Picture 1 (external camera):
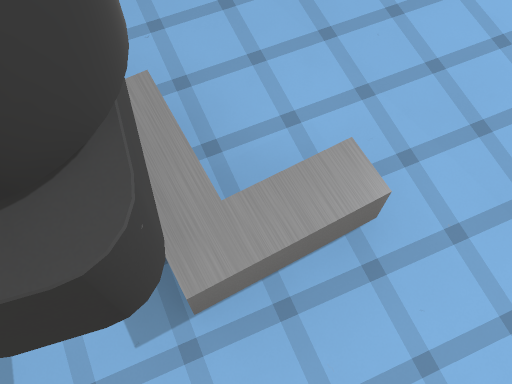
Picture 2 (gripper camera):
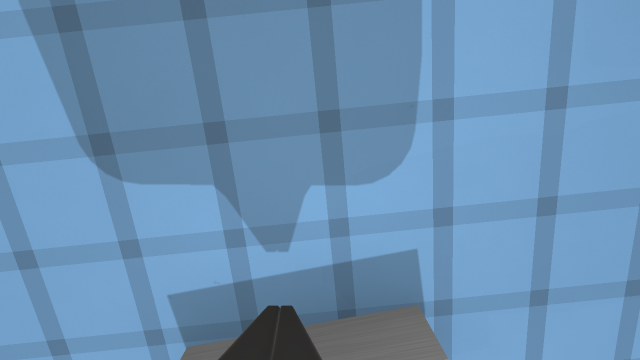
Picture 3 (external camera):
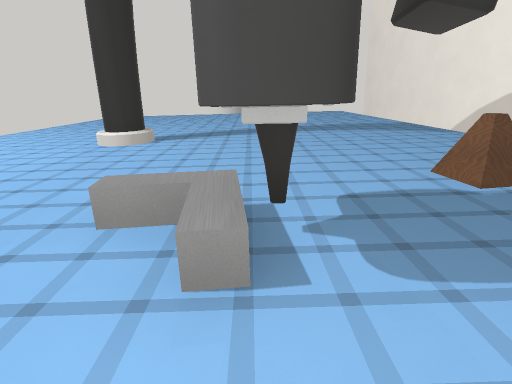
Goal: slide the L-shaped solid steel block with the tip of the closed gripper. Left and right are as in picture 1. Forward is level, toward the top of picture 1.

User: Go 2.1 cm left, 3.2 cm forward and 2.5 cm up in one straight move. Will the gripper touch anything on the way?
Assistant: No
